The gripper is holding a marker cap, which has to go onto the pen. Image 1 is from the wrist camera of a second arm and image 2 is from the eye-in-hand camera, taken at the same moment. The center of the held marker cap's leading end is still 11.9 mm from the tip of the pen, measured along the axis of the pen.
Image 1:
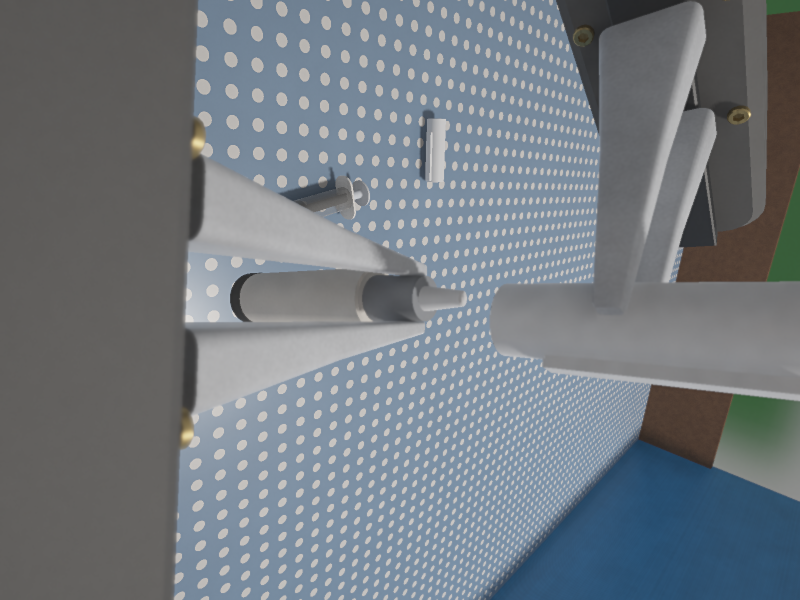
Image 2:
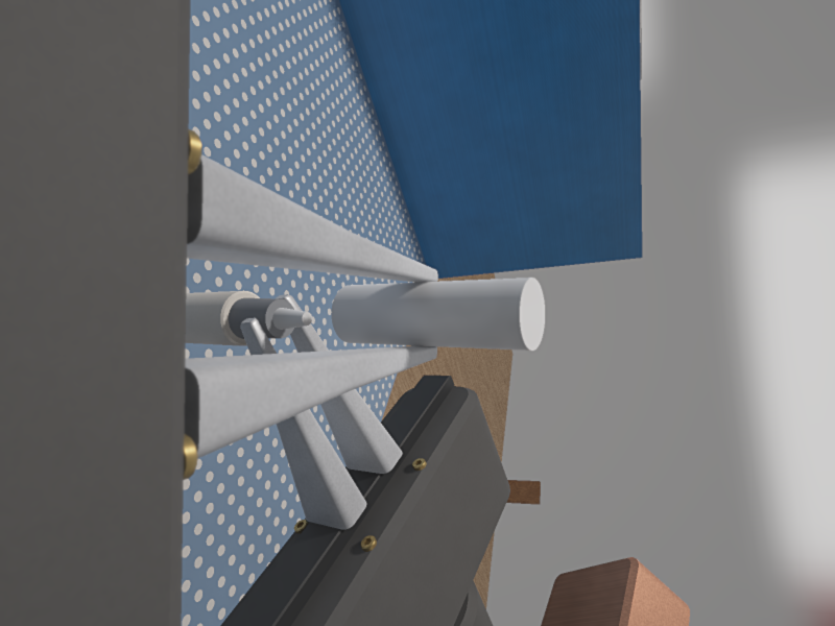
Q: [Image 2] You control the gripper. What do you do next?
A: Move the marker cap 1.3 mm down in the image and 4.6 mm toward the camera. Then slide it straight on.

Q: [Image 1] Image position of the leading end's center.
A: [506, 319]

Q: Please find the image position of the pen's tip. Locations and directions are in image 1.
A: [462, 298]

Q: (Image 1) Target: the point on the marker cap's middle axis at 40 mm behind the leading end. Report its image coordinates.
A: [723, 329]

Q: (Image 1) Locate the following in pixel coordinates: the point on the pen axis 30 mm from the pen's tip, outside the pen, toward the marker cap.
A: [592, 298]

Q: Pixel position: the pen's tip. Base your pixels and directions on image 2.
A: [307, 318]

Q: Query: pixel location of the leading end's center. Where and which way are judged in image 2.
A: [350, 314]

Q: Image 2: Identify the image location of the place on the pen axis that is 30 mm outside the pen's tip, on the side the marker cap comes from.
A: [393, 319]

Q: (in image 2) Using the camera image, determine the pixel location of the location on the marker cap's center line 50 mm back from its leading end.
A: [524, 314]

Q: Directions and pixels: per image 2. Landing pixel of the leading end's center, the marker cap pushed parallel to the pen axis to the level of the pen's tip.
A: [319, 314]

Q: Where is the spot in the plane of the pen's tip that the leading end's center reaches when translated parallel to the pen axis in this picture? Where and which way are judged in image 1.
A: [459, 318]

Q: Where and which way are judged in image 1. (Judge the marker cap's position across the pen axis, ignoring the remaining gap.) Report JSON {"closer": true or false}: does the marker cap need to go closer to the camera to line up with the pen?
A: {"closer": false}

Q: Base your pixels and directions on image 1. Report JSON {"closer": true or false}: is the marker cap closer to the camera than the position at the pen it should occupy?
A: {"closer": true}

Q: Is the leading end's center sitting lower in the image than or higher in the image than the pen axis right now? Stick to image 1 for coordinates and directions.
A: Lower

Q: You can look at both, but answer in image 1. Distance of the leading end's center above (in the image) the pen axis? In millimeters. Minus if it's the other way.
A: -4.7
